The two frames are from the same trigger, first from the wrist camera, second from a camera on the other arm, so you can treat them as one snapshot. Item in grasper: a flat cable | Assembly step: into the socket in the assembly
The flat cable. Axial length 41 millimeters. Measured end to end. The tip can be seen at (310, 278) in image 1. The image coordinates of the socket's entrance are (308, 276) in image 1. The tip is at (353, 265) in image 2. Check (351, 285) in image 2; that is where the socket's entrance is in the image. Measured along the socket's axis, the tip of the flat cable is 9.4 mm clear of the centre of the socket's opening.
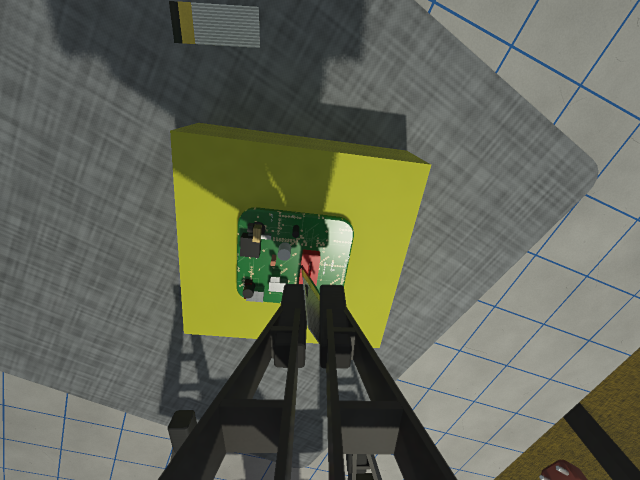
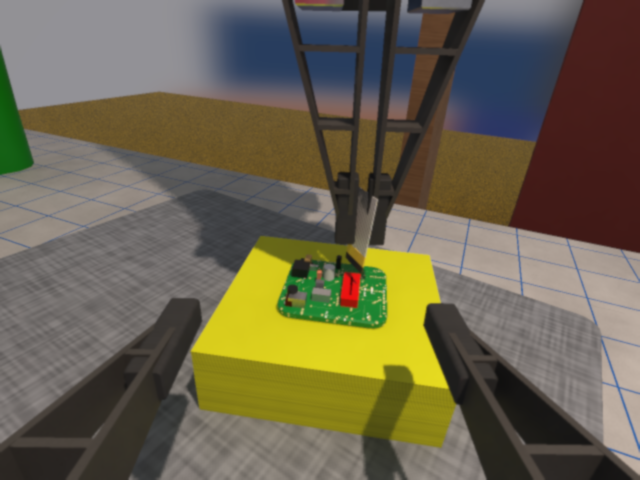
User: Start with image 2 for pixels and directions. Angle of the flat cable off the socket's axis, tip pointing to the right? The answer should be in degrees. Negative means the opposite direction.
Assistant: -4

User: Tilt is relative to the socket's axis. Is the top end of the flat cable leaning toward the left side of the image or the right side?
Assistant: Right side

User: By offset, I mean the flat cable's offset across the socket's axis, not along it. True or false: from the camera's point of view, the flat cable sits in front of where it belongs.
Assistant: False

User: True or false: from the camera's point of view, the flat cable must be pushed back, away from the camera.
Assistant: False

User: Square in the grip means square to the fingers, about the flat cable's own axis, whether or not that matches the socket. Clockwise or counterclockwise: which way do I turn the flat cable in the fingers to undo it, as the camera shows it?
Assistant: clockwise

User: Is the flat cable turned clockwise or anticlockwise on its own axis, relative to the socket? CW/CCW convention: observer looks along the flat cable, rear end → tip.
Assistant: Anticlockwise

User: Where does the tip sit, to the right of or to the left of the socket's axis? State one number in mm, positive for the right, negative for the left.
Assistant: 0.0
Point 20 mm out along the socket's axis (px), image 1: (308, 301)
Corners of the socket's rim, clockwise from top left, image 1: (309, 261), (312, 262), (307, 290), (305, 290)
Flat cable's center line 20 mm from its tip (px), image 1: (313, 305)
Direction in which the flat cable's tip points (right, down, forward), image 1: [-0.10, -0.43, 0.90]
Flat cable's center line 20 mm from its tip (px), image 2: (360, 232)
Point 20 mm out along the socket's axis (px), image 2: (354, 252)
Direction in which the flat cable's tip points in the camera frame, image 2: [-0.12, 0.86, 0.49]
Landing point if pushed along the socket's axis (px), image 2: (351, 280)
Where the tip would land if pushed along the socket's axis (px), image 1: (310, 268)

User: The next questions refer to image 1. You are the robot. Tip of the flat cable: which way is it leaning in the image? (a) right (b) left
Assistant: b

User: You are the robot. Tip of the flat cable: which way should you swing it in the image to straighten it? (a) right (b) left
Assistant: a
